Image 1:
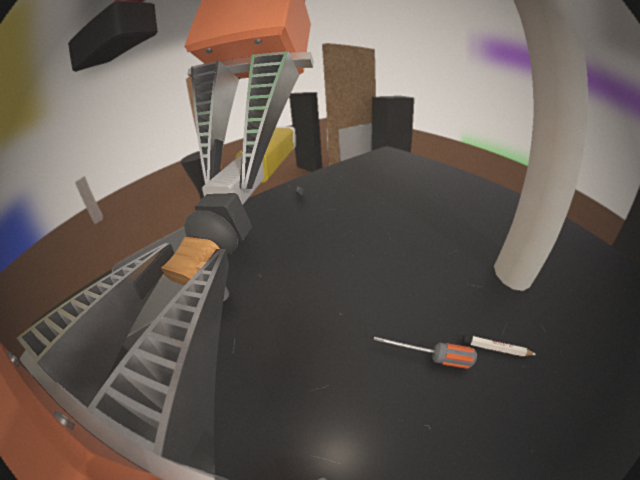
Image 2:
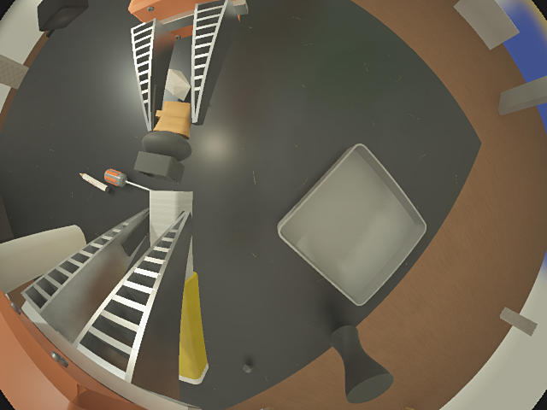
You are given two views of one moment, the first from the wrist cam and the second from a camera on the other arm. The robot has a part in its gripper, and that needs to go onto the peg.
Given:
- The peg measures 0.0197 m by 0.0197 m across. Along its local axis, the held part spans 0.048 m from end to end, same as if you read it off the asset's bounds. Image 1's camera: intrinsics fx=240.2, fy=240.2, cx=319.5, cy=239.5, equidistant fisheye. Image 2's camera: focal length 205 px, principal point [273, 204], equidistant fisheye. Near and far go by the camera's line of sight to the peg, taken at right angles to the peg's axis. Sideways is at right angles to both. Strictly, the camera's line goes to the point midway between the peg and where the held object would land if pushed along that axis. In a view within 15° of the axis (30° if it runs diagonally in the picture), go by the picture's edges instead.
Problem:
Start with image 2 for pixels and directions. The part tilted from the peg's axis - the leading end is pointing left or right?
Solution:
Left
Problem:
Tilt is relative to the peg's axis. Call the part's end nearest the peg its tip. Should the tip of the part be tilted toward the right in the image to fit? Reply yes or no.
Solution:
yes
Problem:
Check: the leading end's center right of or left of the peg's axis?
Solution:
Left
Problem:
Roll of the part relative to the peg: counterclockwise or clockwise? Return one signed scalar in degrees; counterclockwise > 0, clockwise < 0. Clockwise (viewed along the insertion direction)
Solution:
9.8
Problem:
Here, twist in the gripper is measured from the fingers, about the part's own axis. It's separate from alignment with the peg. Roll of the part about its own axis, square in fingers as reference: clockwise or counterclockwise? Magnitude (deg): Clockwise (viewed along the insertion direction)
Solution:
Counterclockwise, 11.3°
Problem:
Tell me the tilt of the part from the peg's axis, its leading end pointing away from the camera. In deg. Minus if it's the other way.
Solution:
-2.4
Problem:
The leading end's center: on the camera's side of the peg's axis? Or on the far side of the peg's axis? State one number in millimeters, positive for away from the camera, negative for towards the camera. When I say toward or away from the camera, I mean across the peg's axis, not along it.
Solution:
7
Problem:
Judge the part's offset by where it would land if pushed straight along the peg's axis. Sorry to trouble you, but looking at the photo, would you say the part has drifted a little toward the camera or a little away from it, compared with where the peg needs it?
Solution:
away
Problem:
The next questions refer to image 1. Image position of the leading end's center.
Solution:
[228, 210]
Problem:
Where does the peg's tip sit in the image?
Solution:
[218, 201]
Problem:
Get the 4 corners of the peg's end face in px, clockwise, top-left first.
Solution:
[201, 185], [229, 186], [235, 216], [208, 213]
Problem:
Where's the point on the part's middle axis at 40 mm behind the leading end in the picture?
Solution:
[186, 265]
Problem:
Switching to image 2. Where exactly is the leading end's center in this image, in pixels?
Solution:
[157, 177]
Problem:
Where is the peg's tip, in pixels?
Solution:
[171, 191]
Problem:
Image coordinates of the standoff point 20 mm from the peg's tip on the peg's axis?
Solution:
[174, 156]
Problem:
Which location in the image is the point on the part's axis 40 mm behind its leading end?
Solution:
[177, 116]
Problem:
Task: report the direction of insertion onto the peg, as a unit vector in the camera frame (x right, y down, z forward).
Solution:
[-0.06, 1.00, 0.06]
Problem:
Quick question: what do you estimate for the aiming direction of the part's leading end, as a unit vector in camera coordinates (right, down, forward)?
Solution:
[-0.20, 0.98, -0.08]
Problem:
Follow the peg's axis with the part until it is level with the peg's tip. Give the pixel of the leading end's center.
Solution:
[157, 190]
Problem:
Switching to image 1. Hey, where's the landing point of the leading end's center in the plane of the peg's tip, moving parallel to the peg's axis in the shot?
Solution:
[235, 203]
